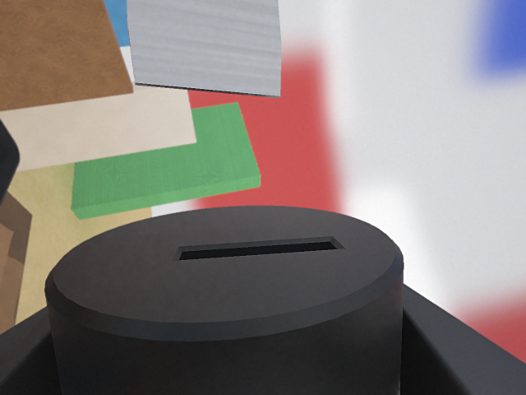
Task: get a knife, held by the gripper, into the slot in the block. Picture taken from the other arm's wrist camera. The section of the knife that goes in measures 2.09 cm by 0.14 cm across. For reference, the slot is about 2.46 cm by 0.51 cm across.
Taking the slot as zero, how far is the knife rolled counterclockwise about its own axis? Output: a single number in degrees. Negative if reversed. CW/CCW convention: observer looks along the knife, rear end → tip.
17

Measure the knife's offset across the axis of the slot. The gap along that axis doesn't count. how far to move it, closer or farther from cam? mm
farther, 4.1 mm

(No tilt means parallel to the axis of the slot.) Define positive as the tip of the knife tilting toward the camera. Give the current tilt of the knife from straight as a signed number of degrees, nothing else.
17

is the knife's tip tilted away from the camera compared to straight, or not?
no

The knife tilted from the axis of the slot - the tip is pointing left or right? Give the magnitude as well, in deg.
0°

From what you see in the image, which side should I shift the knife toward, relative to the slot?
The right

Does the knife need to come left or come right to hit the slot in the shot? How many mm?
Right, 5.3 mm

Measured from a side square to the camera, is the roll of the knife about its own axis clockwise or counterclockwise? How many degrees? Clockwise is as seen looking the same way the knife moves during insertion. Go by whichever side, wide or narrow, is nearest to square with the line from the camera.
15° counterclockwise
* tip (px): [212, 91]
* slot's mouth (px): [258, 247]
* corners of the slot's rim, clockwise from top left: [181, 247], [329, 237], [339, 247], [177, 258]
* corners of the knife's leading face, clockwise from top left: [136, 82], [279, 96], [277, 98], [136, 85]
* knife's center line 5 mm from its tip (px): [210, 55]
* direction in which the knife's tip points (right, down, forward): [0.07, 0.99, -0.12]
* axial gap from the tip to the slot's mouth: 23.5 mm
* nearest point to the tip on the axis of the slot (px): [250, 93]
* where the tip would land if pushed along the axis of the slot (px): [224, 259]
